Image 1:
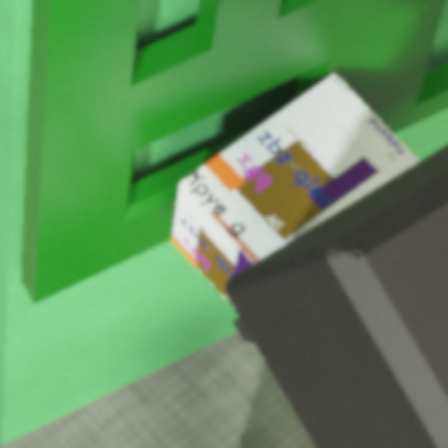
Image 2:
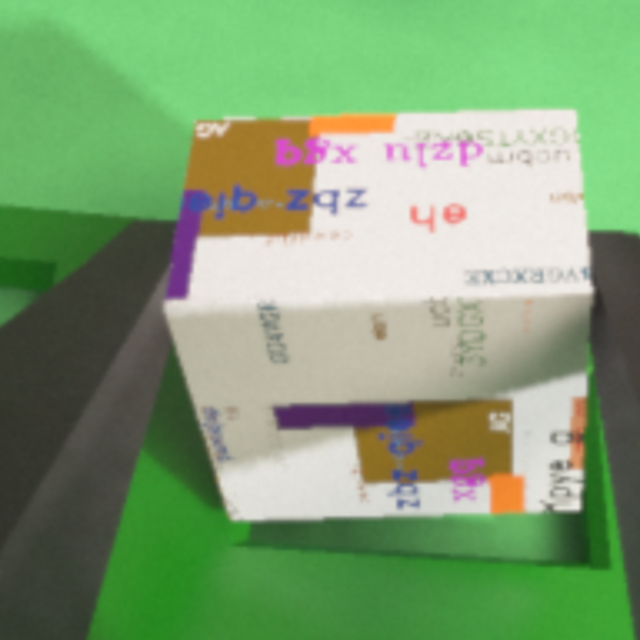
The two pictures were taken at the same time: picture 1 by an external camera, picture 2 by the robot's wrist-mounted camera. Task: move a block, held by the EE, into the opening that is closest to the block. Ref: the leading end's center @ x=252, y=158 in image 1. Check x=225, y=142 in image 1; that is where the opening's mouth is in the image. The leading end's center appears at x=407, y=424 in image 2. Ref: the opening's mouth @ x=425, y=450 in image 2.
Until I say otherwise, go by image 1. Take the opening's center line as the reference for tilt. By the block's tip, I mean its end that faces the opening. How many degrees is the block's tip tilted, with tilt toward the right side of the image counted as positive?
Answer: -10°
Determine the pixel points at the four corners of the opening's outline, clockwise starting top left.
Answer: x=140, y=153, x=321, y=69, x=306, y=132, x=133, y=214
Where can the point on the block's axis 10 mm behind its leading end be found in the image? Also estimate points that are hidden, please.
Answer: x=284, y=191
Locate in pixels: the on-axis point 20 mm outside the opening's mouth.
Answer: x=274, y=218
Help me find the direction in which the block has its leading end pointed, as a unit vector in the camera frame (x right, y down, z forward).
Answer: [-0.62, -0.72, 0.33]
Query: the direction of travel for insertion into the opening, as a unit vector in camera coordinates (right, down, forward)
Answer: [-0.47, -0.81, 0.36]
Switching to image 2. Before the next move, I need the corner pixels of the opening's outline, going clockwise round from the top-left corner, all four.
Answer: x=267, y=352, x=580, y=378, x=594, y=555, x=248, y=532
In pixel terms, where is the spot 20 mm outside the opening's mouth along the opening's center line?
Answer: x=447, y=353
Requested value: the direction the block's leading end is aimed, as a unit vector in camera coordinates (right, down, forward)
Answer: [0.02, 0.65, 0.76]
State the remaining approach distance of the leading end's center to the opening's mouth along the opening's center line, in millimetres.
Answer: 6 mm
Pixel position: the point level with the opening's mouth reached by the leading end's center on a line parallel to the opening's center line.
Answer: x=402, y=450
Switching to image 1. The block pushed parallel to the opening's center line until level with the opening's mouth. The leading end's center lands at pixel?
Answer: x=238, y=136
